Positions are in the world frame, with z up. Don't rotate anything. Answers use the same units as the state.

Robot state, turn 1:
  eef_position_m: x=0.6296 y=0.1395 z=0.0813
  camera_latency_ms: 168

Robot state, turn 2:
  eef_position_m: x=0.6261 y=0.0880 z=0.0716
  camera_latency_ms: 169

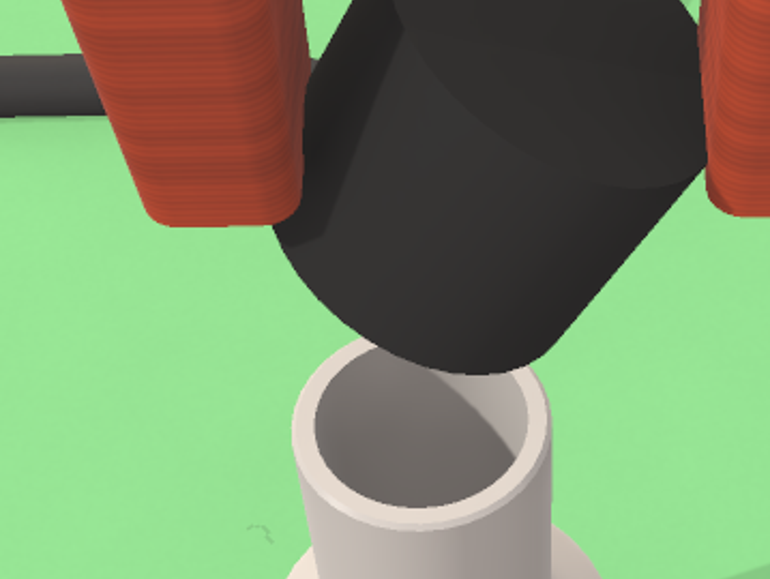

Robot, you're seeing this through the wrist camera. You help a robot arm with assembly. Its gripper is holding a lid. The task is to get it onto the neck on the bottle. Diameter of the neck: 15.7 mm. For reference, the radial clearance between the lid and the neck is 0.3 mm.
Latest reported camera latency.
169 ms
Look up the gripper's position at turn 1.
x=0.6296 y=0.1395 z=0.0813
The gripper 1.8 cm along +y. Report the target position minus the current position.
x=0.0000 y=0.0180 z=0.0000
